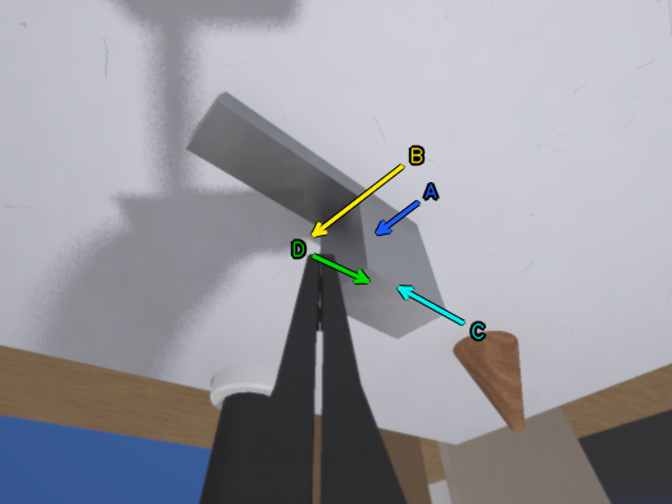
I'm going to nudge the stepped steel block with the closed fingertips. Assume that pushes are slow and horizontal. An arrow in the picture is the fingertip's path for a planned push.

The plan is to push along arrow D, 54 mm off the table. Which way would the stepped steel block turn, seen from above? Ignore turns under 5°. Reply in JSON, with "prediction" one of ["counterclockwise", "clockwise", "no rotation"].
{"prediction": "no rotation"}

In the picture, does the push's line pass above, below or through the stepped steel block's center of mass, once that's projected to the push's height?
Through it

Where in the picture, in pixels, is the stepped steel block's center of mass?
(351, 234)

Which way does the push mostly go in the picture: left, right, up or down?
right

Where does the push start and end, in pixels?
From (313, 256) to (366, 280)
